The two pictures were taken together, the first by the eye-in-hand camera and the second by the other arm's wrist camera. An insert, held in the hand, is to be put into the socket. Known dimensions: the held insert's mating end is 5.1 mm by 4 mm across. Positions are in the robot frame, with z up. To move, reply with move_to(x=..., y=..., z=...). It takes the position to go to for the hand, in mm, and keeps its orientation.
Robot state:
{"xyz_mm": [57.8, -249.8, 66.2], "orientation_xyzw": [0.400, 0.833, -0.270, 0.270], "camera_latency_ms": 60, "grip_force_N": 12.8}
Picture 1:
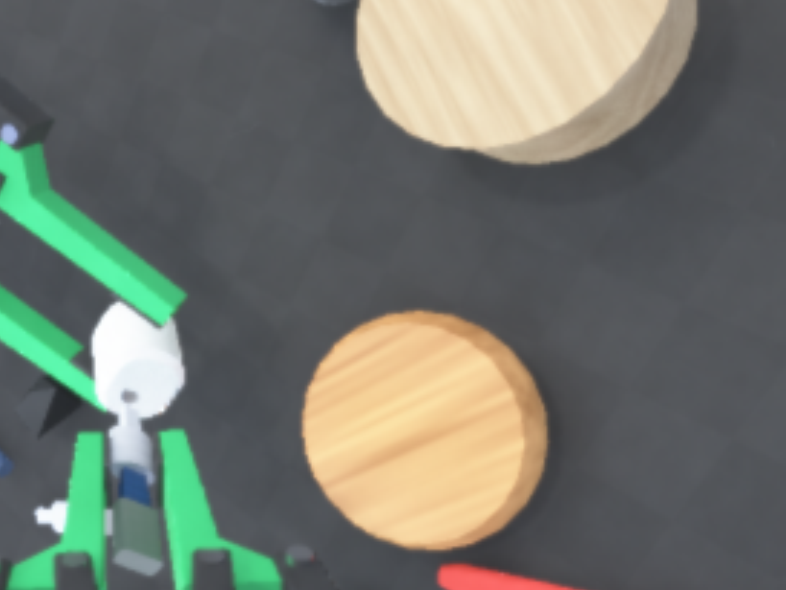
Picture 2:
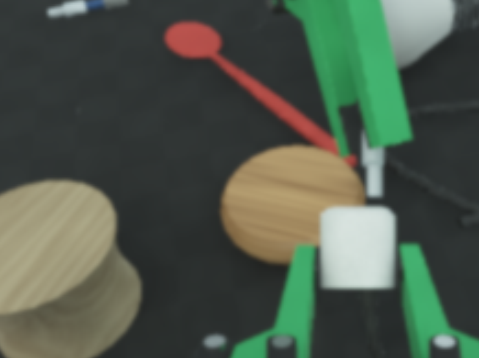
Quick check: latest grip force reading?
12.8 N
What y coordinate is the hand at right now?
-249.8
